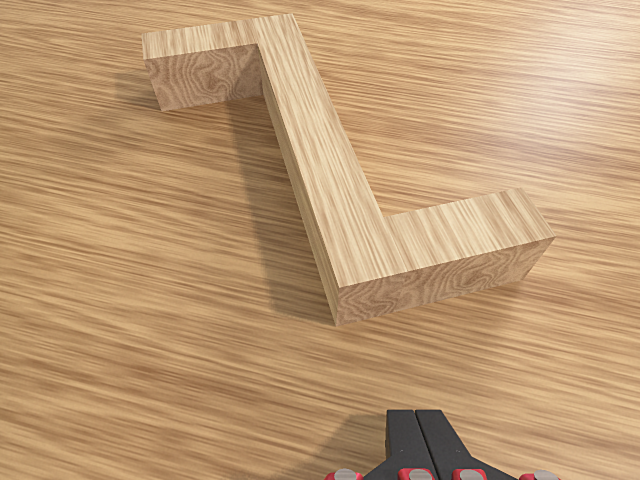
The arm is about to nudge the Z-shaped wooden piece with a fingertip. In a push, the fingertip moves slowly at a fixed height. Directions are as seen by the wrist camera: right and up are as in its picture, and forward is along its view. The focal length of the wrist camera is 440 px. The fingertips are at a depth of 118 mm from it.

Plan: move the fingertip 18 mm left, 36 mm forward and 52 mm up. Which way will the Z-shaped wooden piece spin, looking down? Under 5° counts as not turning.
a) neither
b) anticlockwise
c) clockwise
a
